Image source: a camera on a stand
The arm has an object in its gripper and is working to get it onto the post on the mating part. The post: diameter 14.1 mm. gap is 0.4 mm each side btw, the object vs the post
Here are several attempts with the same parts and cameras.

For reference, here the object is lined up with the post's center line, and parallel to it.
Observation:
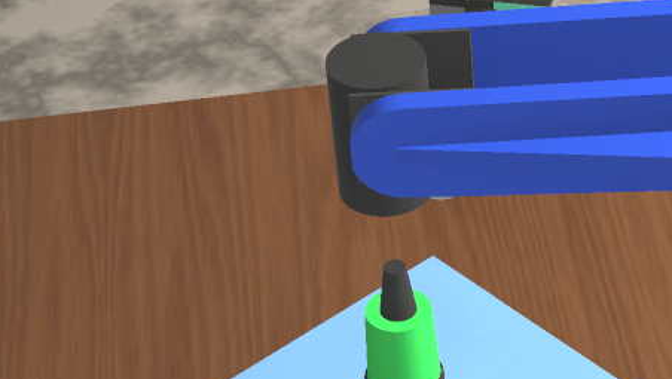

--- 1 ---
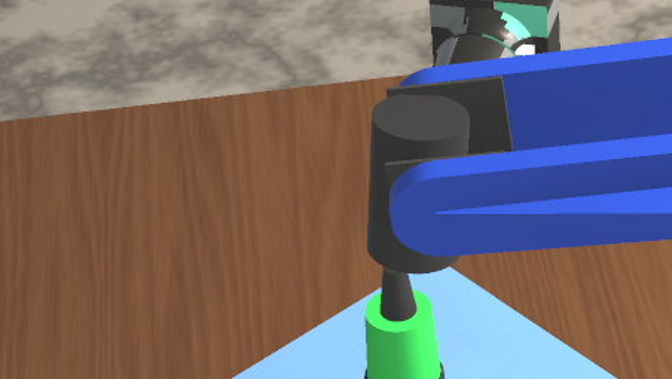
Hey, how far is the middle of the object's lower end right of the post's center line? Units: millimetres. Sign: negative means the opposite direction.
3.9
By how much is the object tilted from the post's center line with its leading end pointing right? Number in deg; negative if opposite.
-6
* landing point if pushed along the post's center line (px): [415, 265]
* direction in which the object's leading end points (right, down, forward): [-0.04, 0.87, 0.50]

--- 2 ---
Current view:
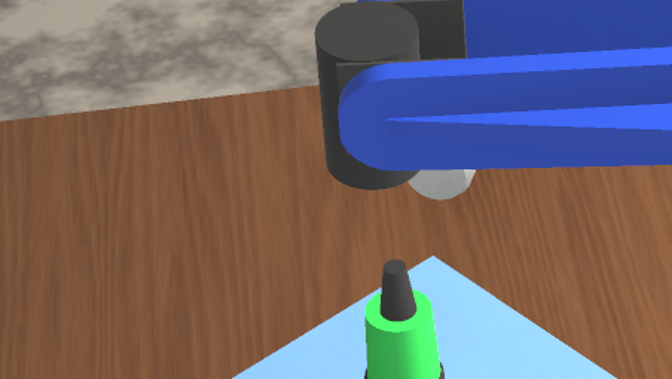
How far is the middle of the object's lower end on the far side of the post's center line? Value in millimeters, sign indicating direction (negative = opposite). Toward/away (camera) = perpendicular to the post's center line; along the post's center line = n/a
-4.2
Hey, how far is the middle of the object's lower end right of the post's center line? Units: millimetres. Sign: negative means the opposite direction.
-1.6
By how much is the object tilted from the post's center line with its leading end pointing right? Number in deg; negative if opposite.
-1
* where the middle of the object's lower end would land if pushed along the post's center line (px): [387, 281]
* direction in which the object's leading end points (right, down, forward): [0.04, 0.78, 0.62]

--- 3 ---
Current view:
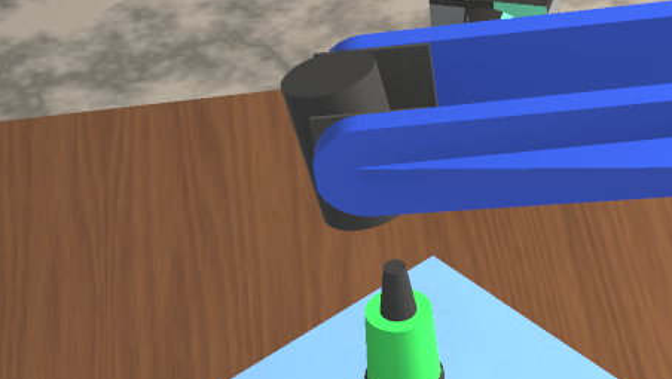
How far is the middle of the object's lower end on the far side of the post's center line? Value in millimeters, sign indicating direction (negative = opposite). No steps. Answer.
4.0
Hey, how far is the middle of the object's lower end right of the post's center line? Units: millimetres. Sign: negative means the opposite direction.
-3.5
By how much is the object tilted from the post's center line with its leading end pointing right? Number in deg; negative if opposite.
11
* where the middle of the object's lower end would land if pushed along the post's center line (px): [374, 254]
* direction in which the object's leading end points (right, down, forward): [0.26, 0.86, 0.45]

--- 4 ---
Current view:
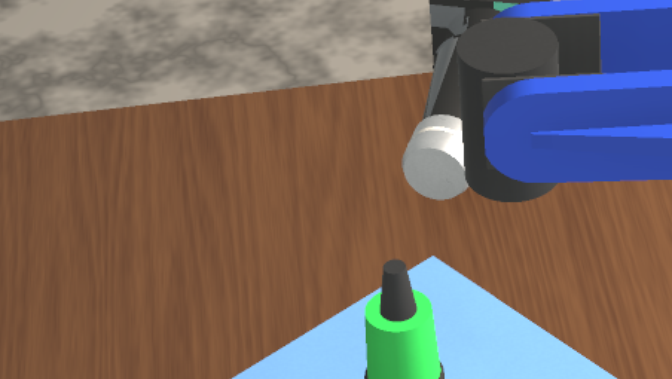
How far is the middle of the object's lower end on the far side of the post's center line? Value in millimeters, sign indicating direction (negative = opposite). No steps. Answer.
0.2
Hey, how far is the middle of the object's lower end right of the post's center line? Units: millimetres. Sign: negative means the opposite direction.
22.9
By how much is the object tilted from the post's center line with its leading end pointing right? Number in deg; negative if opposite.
0
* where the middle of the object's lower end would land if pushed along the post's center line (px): [517, 257]
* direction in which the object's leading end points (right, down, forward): [0.06, 0.80, 0.59]

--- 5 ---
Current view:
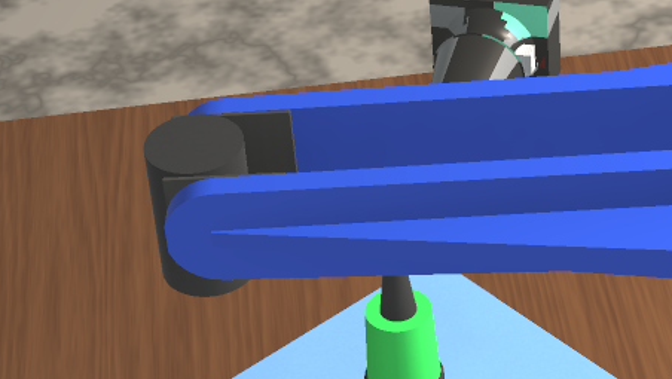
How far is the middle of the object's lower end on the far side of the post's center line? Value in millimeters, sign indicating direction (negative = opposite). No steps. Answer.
-2.4
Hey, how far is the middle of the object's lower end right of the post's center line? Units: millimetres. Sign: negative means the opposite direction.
-33.5
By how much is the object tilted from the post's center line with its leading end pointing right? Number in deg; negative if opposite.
-1
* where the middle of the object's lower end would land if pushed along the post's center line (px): [215, 297]
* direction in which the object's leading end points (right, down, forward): [0.05, 0.80, 0.60]
